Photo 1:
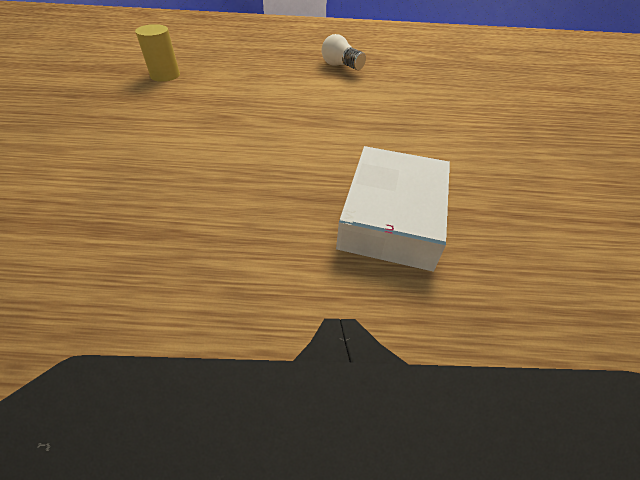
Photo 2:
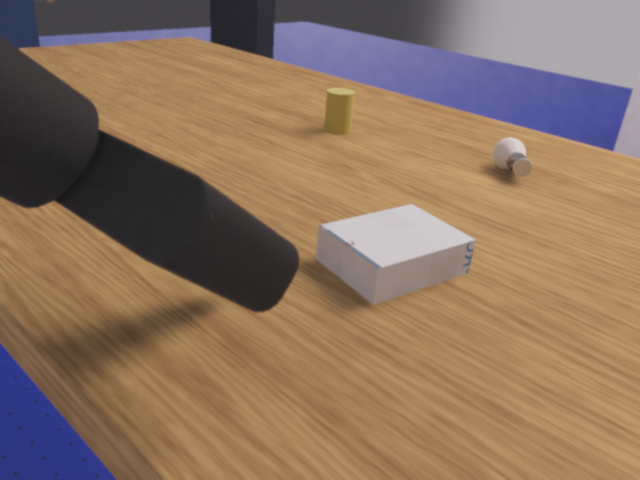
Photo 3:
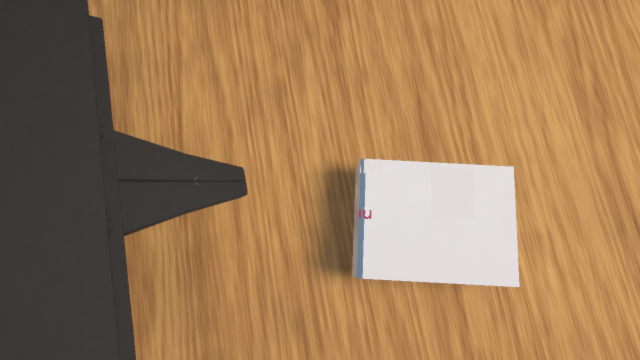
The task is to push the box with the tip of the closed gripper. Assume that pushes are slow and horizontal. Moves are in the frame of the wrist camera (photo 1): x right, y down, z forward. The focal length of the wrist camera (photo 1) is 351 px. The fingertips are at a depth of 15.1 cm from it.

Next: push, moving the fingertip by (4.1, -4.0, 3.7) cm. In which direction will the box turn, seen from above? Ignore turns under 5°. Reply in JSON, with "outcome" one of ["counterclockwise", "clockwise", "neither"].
{"outcome": "counterclockwise"}
